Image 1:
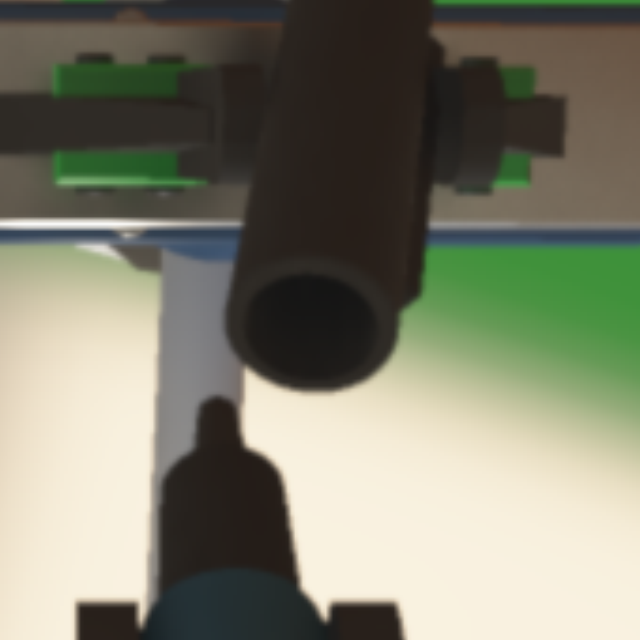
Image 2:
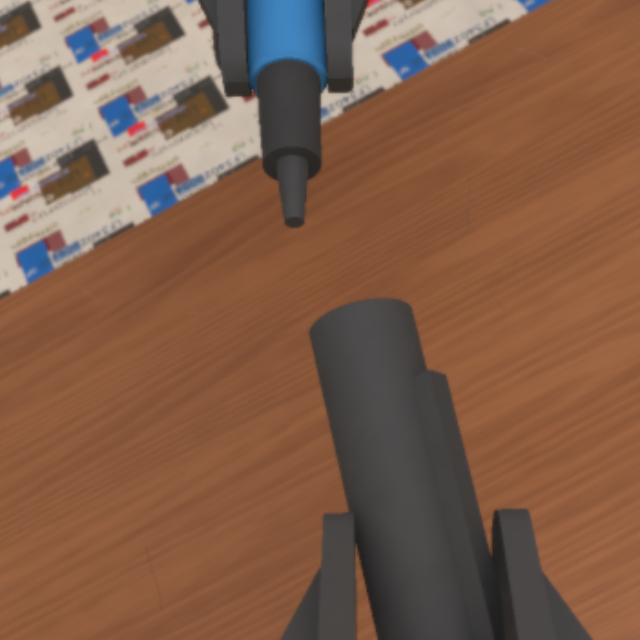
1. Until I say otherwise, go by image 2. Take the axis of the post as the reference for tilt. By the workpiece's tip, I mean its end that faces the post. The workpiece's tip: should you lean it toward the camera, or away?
away
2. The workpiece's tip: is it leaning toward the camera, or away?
toward
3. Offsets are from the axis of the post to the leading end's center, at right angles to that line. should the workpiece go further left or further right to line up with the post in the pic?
further left
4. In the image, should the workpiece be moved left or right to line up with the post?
Left
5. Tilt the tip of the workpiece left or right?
Right
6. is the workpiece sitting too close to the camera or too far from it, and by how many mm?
too close to the camera, 5 mm
